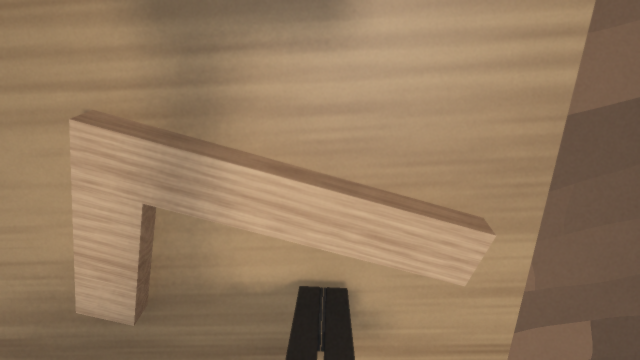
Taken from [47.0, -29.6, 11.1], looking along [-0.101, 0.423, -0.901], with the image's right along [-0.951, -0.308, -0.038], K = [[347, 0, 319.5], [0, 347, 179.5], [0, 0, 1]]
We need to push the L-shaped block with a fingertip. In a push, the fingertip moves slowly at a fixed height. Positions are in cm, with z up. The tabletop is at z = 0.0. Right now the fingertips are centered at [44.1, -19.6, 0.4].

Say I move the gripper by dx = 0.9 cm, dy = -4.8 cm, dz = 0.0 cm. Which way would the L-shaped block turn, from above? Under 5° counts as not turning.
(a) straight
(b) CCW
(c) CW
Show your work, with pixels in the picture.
The push goes from [322, 297] to [342, 191].
In the picture, it goes mostly up.
The center of mass is at [232, 218].
The push's line passes right of the center of mass.
Pushing up, right of the center of mass, turns it counterclockwise.
Answer: b

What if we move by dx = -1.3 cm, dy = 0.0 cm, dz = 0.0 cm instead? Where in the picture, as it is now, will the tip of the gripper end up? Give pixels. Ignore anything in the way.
[354, 305]
